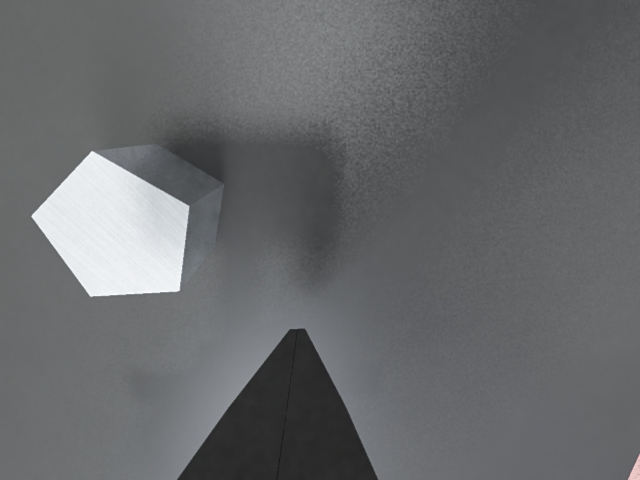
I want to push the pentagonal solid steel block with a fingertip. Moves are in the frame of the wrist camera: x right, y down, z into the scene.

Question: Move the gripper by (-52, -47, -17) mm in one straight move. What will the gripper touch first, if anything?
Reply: The pentagonal solid steel block
